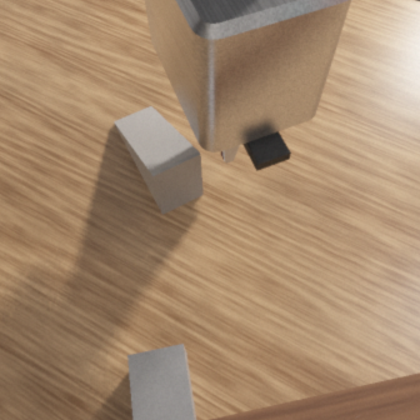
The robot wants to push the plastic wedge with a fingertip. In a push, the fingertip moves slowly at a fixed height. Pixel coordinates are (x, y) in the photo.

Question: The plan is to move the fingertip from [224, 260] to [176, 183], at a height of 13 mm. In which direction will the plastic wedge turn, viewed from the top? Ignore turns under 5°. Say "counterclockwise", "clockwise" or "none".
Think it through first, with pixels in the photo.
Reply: In the photo, it goes mostly up.
The center of mass is at [161, 157].
The push's line passes through the center of mass.
Pushing up, through the center of mass, slides it with almost no turn.
Answer: none
